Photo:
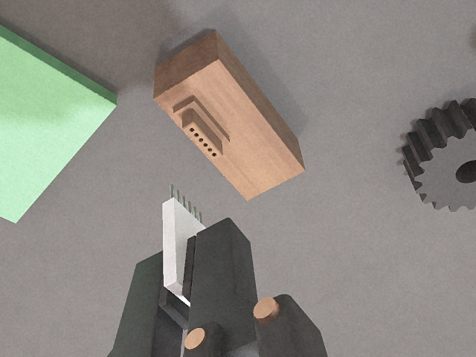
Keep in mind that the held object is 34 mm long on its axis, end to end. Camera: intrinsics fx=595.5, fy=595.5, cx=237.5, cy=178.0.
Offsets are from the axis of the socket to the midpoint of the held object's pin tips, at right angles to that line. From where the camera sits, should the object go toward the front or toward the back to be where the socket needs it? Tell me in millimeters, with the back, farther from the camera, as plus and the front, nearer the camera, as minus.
+10 mm

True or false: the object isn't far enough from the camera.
True

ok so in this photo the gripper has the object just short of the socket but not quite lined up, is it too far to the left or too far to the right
too far to the left
